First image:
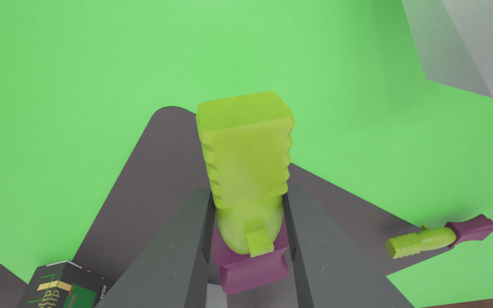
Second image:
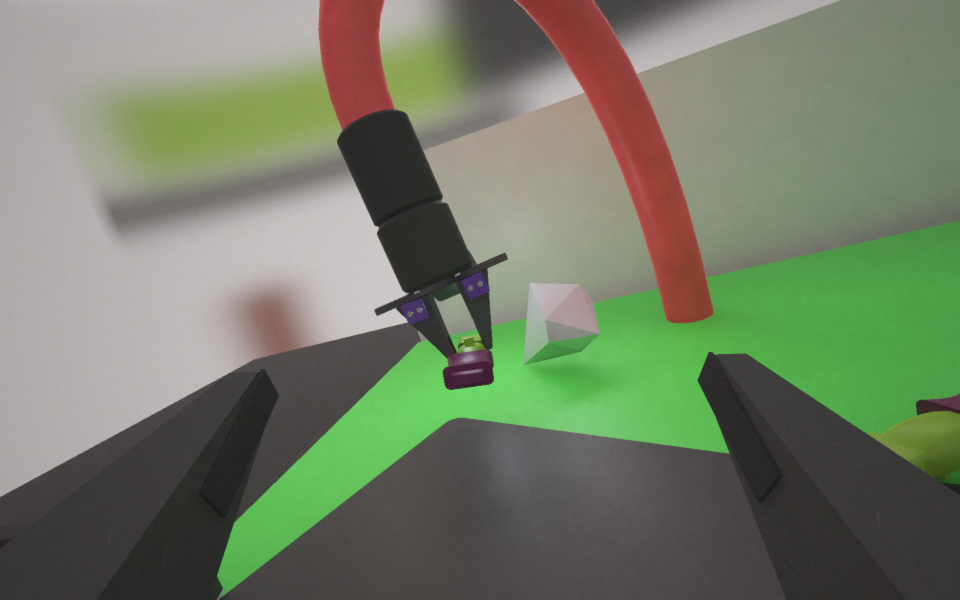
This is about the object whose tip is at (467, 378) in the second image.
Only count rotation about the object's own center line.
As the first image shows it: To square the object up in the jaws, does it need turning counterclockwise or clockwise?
Clockwise
